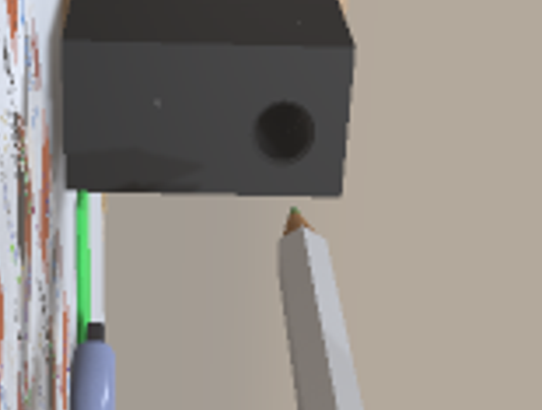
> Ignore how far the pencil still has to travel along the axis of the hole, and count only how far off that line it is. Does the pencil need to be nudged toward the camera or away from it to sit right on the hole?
Toward it
